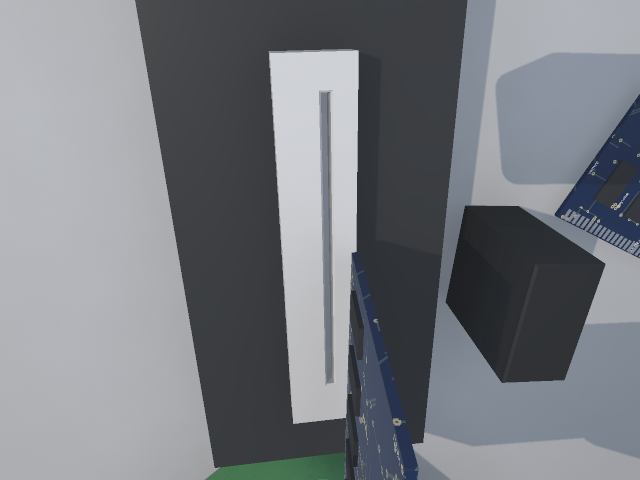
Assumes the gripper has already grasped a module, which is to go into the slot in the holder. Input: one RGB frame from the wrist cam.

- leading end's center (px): [350, 382]
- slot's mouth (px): [328, 259]
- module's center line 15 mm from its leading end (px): [356, 425]
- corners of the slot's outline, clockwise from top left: [321, 99], [330, 98], [334, 380], [327, 381]
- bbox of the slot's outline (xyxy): [321, 98, 334, 381]
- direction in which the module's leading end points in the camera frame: [-0.04, -0.39, 0.92]
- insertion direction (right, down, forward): [-0.12, -0.41, 0.90]
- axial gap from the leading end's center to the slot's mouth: 2.9 mm
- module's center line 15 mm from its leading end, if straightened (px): [362, 426]
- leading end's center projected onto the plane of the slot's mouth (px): [348, 374]
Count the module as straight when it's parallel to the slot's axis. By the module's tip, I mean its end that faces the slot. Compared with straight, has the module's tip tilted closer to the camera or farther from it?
Farther from the camera.
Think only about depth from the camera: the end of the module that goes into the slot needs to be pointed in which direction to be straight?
Toward the camera
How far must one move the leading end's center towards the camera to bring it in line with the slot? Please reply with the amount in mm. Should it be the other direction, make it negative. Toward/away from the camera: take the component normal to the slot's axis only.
35.1
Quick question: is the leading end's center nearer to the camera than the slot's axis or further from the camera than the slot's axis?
further
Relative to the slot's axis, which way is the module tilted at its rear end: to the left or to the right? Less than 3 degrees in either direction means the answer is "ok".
left
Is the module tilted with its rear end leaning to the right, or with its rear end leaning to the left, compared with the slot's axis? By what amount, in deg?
4 degrees left
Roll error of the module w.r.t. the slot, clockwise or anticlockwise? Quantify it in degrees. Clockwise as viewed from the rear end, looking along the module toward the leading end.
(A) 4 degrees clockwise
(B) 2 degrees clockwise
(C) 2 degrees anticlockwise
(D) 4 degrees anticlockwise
B
